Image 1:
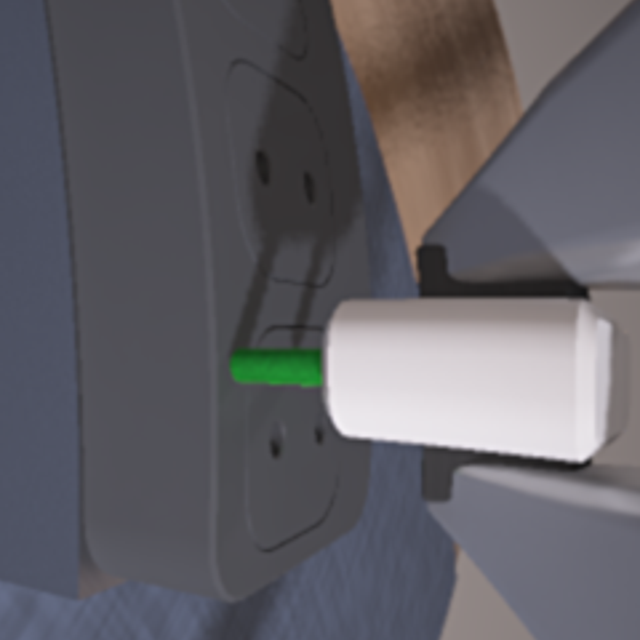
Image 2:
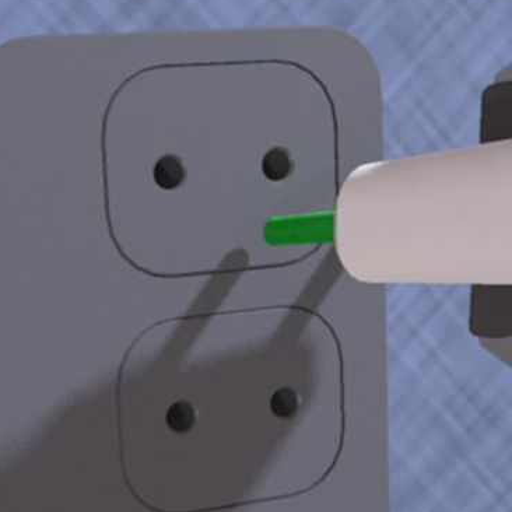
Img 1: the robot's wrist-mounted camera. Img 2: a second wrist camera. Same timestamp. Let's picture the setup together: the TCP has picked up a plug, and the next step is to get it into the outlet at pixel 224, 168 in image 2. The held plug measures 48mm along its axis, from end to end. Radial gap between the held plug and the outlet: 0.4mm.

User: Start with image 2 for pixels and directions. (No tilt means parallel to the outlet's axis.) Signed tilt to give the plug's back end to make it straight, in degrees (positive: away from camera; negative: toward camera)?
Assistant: -7.9°
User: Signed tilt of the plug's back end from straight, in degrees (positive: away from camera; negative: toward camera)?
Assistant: +7.9°
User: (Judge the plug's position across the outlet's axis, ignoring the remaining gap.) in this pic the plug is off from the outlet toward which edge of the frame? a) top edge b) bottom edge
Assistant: b
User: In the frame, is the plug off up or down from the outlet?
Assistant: down
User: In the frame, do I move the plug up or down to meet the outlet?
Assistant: up
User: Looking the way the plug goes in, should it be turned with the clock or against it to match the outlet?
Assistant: Against it
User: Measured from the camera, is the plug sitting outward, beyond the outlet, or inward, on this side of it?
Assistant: Outward
